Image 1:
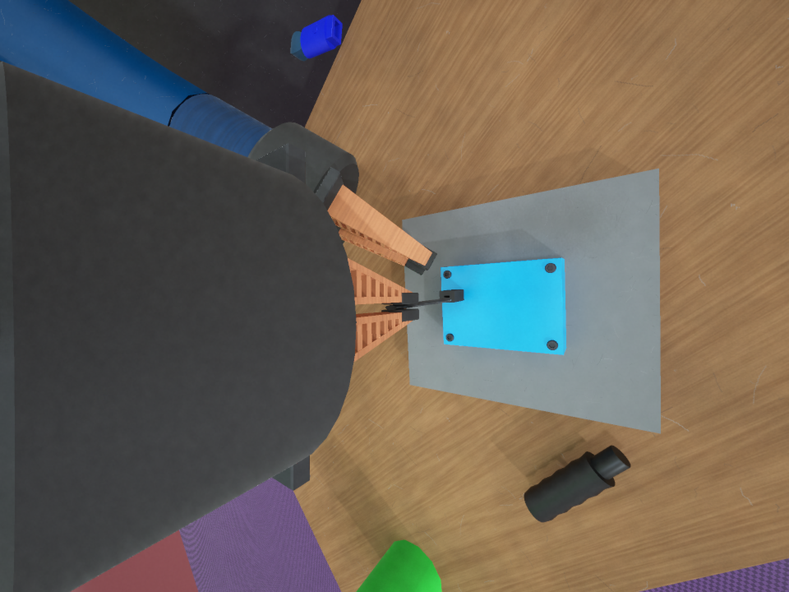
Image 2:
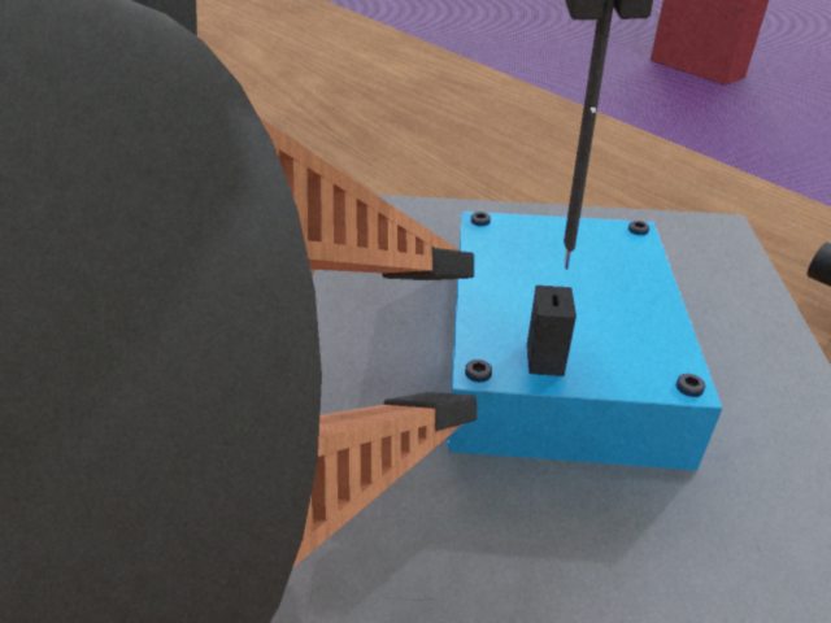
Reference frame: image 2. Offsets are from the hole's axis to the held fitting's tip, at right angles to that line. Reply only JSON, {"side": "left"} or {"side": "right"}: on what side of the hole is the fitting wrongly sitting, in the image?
{"side": "right"}
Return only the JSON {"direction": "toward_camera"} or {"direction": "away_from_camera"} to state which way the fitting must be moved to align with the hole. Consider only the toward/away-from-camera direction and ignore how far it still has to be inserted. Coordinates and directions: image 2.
{"direction": "toward_camera"}
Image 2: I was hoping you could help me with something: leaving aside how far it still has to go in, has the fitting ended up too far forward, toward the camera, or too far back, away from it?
back
